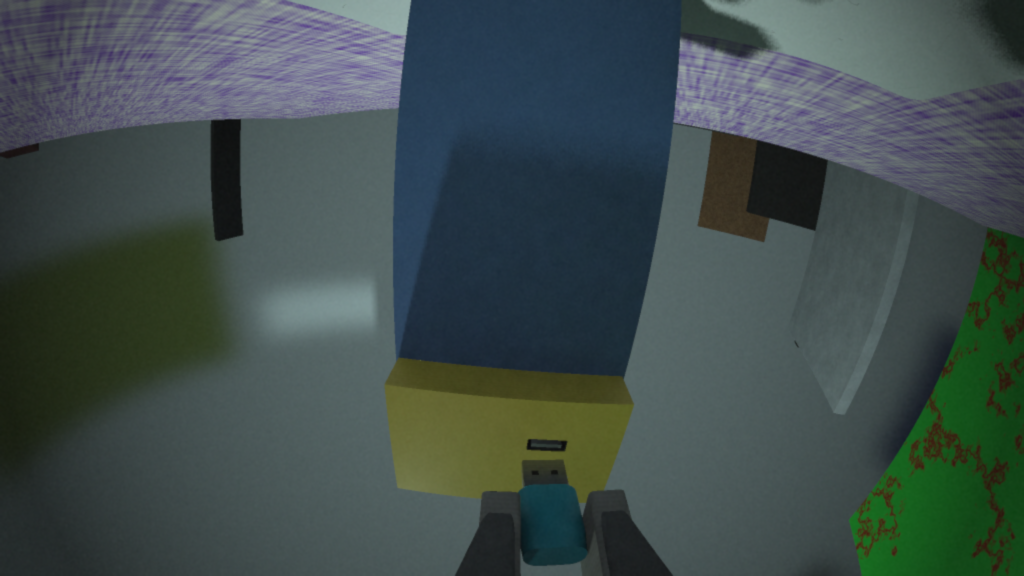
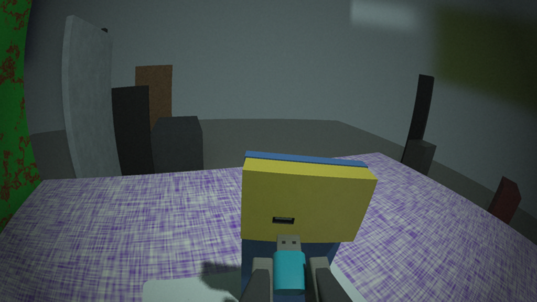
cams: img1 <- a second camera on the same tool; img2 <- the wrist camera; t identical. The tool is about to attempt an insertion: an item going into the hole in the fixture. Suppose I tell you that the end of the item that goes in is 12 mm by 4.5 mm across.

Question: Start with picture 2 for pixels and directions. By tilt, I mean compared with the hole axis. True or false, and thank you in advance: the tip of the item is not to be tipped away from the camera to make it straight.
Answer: False

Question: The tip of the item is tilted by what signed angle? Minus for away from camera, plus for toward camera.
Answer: +5°

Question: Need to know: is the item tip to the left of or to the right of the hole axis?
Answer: right

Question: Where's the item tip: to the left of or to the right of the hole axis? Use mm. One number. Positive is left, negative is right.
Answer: -2

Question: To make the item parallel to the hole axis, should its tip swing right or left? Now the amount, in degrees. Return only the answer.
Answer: left, 3°

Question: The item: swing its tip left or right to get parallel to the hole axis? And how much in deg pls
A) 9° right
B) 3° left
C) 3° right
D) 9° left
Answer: B

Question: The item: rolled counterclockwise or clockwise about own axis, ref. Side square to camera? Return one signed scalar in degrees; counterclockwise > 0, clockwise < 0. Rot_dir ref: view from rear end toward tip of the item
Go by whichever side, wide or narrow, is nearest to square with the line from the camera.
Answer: -7

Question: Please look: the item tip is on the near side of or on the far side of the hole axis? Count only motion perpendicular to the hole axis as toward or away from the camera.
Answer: far side

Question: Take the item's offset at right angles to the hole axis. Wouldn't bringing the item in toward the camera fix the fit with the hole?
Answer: Yes
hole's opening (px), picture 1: (546, 445)
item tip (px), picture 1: (542, 465)
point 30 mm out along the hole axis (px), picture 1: (553, 522)
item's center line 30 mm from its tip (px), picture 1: (554, 547)
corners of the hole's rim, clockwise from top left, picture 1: (527, 438), (567, 440), (565, 451), (526, 449)
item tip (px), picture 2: (288, 236)
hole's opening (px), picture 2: (283, 220)
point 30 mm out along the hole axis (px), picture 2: (286, 261)
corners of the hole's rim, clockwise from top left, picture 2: (272, 216), (294, 217), (293, 224), (271, 223)
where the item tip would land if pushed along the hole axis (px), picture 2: (286, 223)
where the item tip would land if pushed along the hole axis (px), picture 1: (540, 440)
